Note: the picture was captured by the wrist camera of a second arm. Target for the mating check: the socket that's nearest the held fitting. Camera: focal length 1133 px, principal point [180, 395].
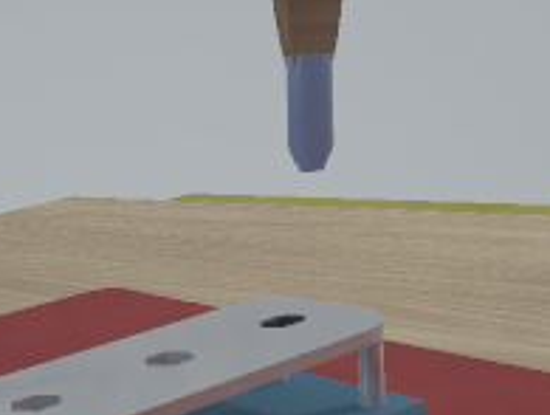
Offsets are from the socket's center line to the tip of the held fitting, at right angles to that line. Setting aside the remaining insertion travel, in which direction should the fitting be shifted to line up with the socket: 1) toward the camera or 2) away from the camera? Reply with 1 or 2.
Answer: 2

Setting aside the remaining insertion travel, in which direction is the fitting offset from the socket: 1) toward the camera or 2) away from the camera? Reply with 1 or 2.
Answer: 1

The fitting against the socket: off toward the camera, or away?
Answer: toward the camera

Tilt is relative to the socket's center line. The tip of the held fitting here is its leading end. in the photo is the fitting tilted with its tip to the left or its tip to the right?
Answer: left

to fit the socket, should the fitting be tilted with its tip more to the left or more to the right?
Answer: right

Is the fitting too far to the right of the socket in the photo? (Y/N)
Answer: Y

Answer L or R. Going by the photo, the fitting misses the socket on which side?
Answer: R

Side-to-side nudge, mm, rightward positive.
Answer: -7.5 mm
